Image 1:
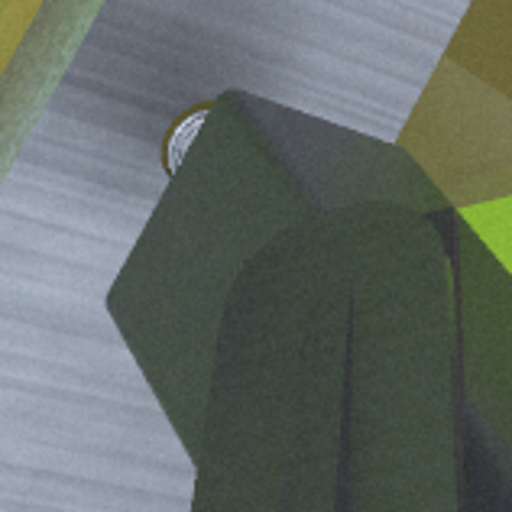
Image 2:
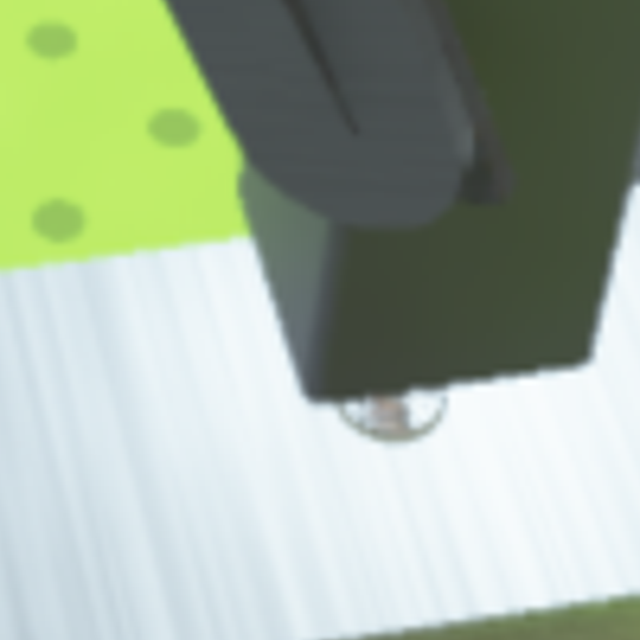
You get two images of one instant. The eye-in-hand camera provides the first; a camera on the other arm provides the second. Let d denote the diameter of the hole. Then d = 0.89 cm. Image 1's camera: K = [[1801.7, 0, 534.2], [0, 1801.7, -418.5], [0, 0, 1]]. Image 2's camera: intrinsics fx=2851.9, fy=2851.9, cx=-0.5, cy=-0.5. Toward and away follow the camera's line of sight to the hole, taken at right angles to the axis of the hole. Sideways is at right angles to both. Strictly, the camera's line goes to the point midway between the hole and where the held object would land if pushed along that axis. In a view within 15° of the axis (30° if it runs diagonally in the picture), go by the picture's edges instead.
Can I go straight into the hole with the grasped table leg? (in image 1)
Yes. It's lined up and straight, so guide it straight in.
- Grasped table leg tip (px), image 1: (205, 144)
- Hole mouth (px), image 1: (205, 142)
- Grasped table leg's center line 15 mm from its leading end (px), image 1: (261, 225)
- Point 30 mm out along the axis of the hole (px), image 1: (331, 317)
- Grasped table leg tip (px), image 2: (388, 394)
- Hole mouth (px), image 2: (389, 396)
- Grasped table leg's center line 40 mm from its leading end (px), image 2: (452, 39)
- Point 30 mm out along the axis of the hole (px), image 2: (439, 142)
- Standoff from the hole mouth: 0.2 mm
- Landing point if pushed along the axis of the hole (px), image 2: (388, 396)
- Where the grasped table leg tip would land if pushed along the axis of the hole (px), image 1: (204, 143)

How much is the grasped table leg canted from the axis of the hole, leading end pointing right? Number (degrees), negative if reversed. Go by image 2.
1
